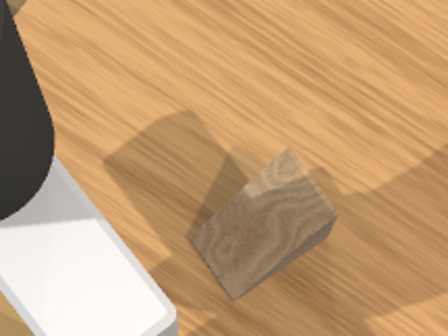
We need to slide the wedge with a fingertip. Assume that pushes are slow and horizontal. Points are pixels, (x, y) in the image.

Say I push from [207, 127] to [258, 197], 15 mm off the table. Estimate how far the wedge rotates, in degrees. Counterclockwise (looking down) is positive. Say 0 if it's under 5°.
0
